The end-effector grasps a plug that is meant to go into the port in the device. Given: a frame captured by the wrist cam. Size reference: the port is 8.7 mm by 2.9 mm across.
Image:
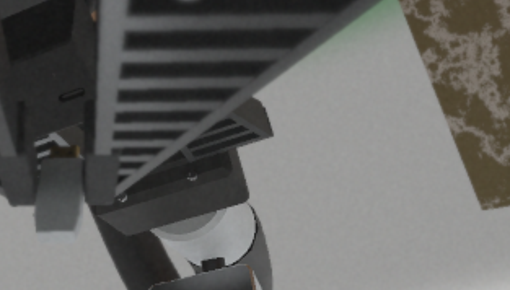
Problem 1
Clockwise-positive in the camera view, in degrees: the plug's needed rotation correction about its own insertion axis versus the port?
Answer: -21°
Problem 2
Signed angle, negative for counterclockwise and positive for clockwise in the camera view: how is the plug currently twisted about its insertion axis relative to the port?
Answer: 21°
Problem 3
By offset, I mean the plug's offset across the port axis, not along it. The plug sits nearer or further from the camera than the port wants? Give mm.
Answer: Further, 3.5 mm.
